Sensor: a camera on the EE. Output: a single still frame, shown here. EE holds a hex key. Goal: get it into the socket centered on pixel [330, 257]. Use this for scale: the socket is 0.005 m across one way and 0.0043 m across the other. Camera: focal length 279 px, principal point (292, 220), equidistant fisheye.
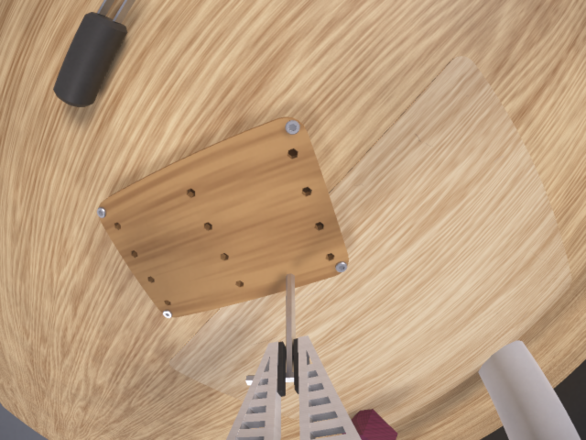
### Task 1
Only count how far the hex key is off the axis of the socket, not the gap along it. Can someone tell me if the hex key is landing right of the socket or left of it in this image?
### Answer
It's landing left of it.

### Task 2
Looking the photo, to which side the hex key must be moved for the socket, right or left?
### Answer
Right

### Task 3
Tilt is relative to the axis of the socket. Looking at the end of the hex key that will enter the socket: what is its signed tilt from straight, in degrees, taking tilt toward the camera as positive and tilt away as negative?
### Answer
14.0°

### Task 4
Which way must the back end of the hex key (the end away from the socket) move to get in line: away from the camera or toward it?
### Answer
Toward it

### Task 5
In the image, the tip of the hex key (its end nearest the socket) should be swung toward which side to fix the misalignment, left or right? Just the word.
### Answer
left

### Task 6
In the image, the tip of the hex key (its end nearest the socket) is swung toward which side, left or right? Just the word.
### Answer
right

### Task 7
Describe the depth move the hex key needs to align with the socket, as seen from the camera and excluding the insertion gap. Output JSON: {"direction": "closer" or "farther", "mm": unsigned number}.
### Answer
{"direction": "closer", "mm": 5}

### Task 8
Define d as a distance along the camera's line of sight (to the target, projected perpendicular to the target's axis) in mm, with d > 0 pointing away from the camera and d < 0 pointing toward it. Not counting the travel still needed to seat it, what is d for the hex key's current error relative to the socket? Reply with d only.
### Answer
5

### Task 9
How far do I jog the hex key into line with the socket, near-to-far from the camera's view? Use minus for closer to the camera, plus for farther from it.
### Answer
-5 mm
